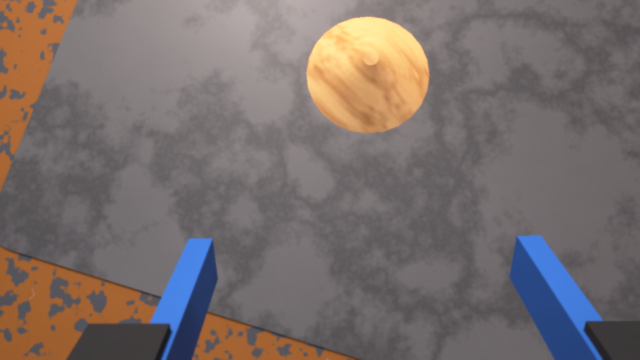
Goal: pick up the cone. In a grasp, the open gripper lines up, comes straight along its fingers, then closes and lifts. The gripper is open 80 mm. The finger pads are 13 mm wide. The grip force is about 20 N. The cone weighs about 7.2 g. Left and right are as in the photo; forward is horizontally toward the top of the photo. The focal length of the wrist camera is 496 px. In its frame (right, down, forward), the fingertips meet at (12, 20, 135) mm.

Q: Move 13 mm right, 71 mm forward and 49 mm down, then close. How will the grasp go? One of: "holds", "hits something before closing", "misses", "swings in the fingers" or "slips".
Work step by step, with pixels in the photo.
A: Open fingertips: (283, 75) and (488, 72)
Their height above the table: 10 mm
Way in: clear.
The fingers overlap it by 5 mm from their tips.
They meet a corner or a slope.
That's too steep for friction to hold.
Answer: slips

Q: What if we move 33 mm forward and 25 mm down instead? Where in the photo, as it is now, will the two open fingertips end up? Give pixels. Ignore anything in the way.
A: (236, 158) and (477, 155)

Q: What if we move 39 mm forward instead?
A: (220, 119) and (502, 116)

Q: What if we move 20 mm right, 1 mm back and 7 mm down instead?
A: (292, 259) and (575, 257)

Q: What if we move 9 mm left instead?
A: (183, 256) and (477, 254)

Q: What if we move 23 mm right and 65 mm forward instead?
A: (302, 32) and (577, 28)

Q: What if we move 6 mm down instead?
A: (221, 256) and (503, 254)
